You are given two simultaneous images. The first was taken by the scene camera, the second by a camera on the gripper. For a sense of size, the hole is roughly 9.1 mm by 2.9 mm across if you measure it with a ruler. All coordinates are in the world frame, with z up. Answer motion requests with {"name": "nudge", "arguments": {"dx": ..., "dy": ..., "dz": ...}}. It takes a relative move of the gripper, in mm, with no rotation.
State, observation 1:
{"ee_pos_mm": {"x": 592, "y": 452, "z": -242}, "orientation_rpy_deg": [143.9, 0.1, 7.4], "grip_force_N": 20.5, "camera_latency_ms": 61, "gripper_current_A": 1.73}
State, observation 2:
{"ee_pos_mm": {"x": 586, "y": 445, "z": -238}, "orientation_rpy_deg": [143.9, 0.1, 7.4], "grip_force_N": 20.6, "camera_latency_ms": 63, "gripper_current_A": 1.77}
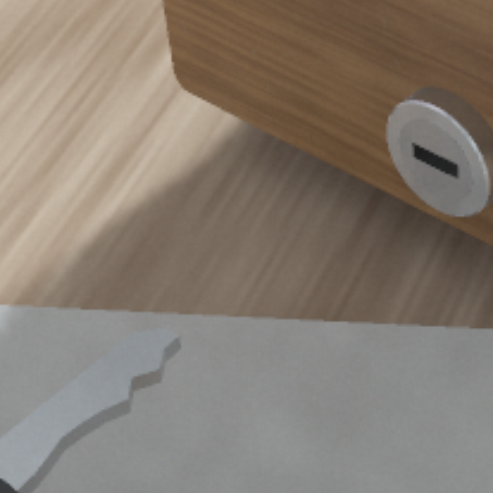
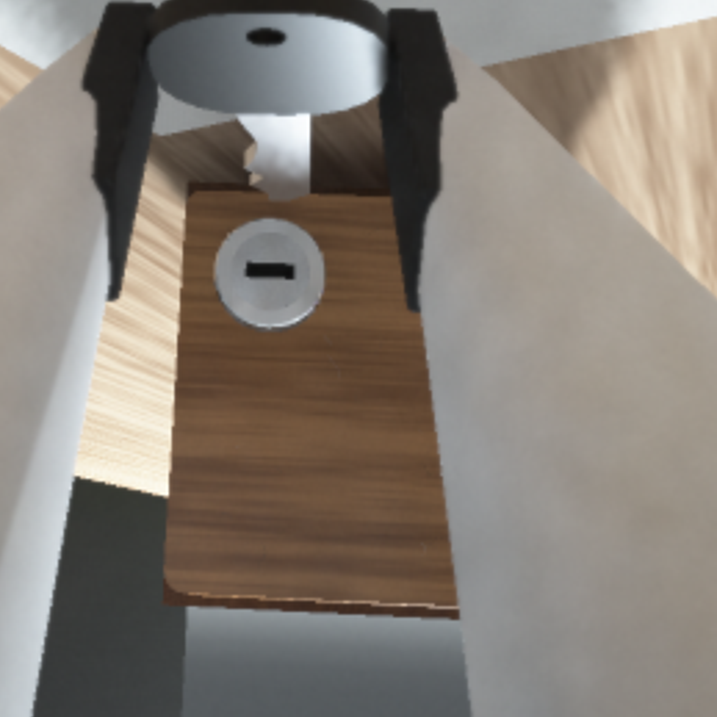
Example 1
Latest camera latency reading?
63 ms

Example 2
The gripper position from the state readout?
{"x": 586, "y": 445, "z": -238}

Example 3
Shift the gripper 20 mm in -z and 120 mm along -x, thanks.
{"name": "nudge", "arguments": {"dx": -120, "dy": 0, "dz": -20}}
